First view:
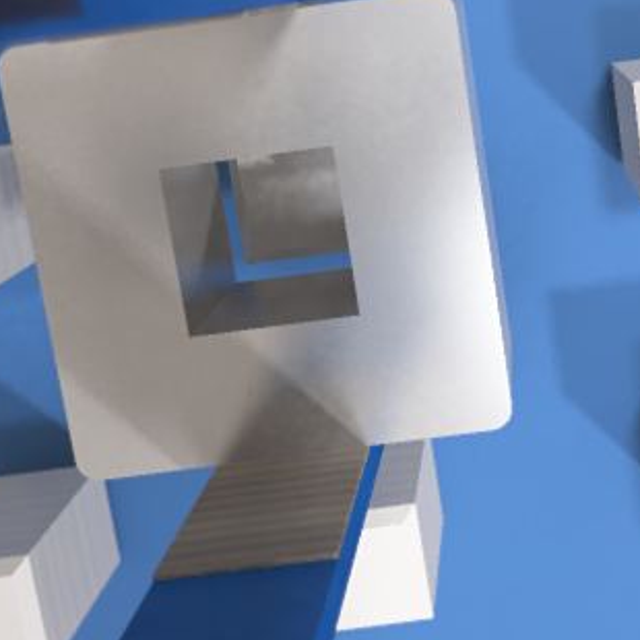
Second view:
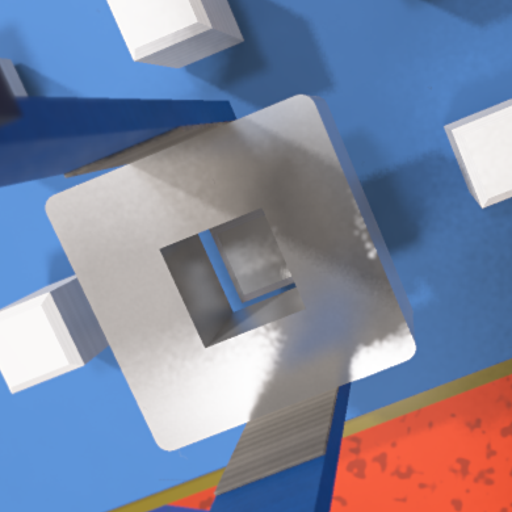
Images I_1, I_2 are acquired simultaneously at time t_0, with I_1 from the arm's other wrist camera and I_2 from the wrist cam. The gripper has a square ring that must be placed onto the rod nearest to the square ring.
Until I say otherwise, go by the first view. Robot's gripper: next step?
It's lined up and straight, so guide it straight on.
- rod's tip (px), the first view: (296, 196)
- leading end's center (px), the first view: (297, 201)
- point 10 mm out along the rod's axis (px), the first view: (281, 213)
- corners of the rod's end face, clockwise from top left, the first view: (235, 151), (341, 137), (357, 240), (253, 253)
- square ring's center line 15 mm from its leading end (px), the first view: (272, 229)
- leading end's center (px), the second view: (257, 252)
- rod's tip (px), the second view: (261, 252)
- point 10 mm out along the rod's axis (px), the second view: (250, 263)
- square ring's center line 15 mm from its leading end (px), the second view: (241, 270)
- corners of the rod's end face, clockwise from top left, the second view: (217, 234), (278, 209), (305, 270), (244, 295)
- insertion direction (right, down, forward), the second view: [0.01, -0.12, 0.99]
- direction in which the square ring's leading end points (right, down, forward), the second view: [0.00, -0.12, 0.99]
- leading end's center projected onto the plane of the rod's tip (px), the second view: (259, 251)
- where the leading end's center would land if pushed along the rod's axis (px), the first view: (299, 199)
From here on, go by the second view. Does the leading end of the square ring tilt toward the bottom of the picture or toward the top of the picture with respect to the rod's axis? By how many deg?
0°
